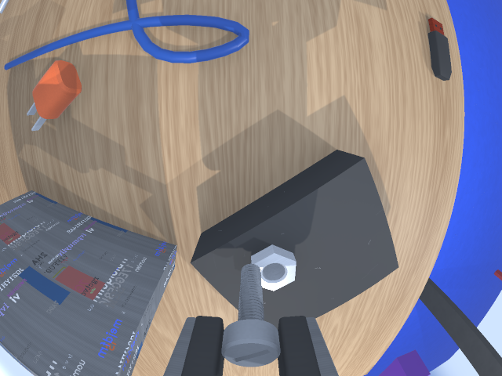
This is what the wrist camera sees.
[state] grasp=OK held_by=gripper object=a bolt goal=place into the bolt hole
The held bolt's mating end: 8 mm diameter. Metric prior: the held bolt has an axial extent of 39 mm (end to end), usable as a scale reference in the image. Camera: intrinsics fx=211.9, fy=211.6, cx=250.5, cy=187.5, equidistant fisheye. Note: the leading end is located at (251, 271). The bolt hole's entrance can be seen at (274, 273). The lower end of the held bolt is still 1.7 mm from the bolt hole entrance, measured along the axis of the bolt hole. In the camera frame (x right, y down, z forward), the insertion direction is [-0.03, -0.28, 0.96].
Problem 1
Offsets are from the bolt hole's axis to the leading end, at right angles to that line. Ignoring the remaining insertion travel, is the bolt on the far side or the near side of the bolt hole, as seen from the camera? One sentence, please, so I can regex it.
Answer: It is on the near side.
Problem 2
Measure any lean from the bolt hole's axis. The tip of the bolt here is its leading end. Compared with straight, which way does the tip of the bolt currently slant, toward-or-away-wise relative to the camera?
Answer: Away from the camera
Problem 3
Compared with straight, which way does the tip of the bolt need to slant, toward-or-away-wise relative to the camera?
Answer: Toward the camera
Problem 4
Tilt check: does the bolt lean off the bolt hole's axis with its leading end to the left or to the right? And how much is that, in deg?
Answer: 1.6° right
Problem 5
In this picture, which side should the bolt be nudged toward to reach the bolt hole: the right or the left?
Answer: It should be nudged toward the right.
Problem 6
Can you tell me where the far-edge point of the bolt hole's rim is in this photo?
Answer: (274, 281)
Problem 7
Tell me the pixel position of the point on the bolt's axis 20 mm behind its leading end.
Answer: (251, 307)
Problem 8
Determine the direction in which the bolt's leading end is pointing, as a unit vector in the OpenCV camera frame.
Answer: [0.00, -0.26, 0.97]
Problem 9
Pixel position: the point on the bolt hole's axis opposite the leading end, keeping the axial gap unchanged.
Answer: (274, 276)
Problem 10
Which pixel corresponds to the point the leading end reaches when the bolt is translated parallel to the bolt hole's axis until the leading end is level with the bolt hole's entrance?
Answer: (250, 268)
